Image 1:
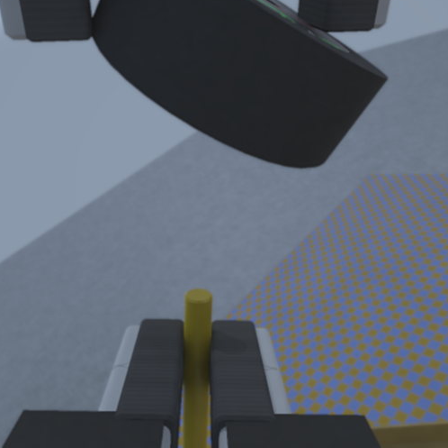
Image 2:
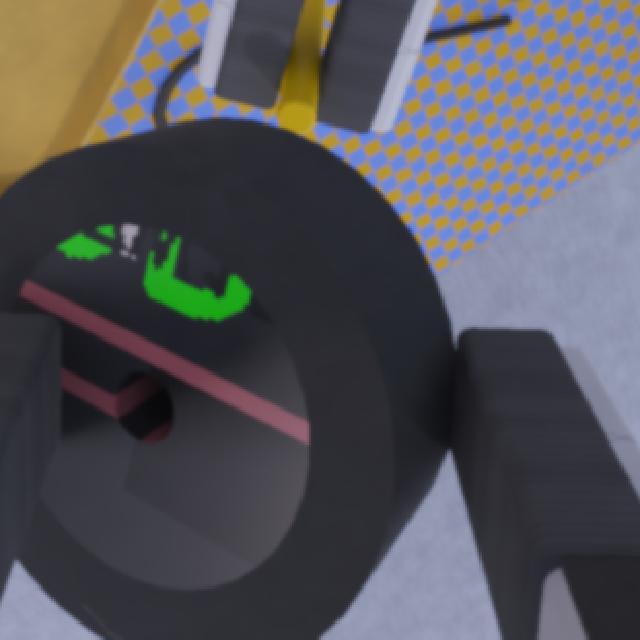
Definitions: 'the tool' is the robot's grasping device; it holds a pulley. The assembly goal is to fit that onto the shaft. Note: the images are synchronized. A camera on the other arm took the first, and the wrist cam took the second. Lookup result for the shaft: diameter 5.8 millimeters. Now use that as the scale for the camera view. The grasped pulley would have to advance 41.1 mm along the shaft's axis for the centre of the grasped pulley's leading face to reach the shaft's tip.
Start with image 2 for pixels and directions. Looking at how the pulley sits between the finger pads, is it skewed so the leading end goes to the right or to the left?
Right
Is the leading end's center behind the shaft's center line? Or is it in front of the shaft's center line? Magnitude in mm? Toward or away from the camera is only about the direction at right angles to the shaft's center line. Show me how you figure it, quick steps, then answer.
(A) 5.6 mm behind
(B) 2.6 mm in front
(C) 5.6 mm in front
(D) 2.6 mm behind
Image 2: leading end at (239, 342), shaft at (295, 118)
Image 1: leading end at (214, 89), shaft at (198, 294)
Let g be the gap along the axis, d the offset away from image 2's camera, and s the offset to the right in image 2
s ≈ -2.6 mm
In image 2 it looks 25.5 mm out along the axis: 0.5 g + 0.87 d + 0.02 s = 25.5
In image 1 it looks 38.8 mm out along the axis: 0.87 g + 0.48 d - 0.05 s = 38.8
Solving: g = 41.4 mm, d = 5.6 mm
Answer: A
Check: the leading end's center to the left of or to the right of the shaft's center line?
Left
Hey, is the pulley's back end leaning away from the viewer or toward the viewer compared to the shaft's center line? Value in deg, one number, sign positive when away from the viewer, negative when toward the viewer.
-17
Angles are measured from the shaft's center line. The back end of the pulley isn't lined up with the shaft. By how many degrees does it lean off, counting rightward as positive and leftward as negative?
-25°
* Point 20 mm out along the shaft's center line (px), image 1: (201, 201)
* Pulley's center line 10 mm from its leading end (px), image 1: (240, 42)
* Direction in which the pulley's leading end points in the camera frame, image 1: [-0.48, 0.76, 0.44]
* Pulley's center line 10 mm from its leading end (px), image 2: (191, 374)
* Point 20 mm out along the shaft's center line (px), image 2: (284, 196)
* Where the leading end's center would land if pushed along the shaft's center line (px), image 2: (272, 148)
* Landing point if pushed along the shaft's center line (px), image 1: (208, 280)
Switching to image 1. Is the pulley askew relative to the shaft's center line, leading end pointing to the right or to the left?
Left
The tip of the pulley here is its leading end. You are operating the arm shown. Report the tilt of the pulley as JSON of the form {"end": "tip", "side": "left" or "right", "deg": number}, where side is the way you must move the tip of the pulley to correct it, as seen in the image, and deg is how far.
{"end": "tip", "side": "right", "deg": 27}
